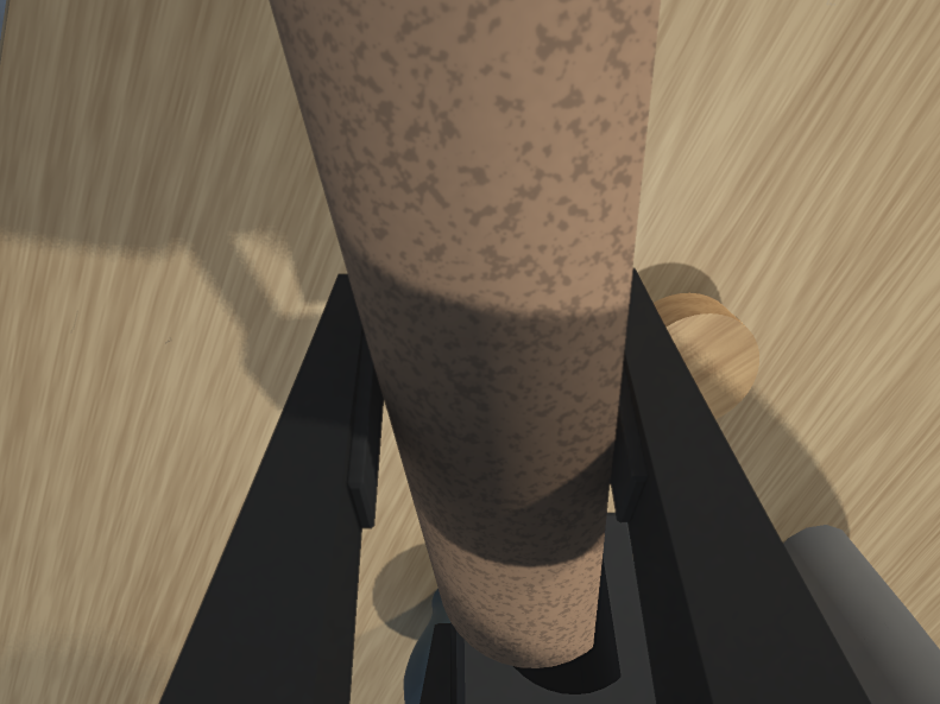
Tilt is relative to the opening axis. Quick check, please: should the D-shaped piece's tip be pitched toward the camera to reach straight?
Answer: No
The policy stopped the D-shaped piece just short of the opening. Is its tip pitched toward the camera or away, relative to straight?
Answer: Its tip is pitched toward the camera.
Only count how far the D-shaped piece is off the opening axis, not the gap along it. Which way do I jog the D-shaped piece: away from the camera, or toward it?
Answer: away
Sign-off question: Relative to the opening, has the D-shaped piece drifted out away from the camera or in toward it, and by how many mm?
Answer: In toward the camera, 6.1 mm
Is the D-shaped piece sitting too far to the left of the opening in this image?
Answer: Yes
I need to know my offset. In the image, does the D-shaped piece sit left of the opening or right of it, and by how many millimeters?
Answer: Left of it, 7.9 mm
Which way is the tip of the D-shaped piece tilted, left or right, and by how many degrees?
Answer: Right, 6 degrees
